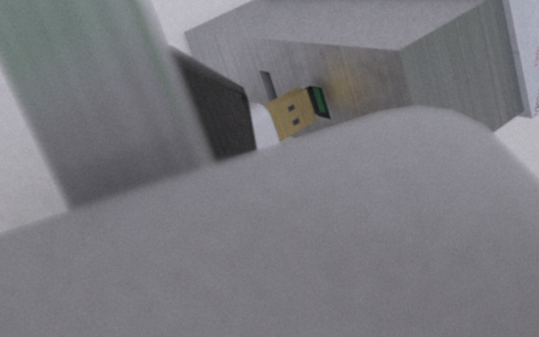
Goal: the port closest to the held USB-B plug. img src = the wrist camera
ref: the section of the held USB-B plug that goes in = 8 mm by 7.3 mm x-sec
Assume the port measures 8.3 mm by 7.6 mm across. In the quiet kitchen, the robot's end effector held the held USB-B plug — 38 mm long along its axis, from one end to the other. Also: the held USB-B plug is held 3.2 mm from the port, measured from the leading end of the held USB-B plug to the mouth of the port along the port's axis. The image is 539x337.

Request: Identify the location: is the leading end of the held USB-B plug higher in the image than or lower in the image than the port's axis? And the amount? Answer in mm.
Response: 1.3 mm higher

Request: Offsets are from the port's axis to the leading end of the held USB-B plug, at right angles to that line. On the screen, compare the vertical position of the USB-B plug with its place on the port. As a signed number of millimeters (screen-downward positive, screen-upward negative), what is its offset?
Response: -1.3 mm

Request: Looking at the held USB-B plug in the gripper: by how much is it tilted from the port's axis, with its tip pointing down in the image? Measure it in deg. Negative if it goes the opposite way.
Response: 0

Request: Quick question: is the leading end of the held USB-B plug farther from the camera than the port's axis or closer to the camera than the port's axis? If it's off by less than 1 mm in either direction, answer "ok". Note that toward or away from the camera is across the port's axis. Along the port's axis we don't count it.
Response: ok

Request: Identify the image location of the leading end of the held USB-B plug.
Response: (303, 102)

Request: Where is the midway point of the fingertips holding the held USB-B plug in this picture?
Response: (248, 126)

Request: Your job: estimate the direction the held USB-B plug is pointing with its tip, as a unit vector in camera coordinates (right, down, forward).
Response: [0.80, -0.43, 0.42]

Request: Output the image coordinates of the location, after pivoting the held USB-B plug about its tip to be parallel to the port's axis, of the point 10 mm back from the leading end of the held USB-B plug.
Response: (270, 121)

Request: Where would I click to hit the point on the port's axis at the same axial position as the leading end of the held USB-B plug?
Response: (306, 107)

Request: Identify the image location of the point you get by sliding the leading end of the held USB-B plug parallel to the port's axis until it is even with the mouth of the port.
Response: (313, 97)
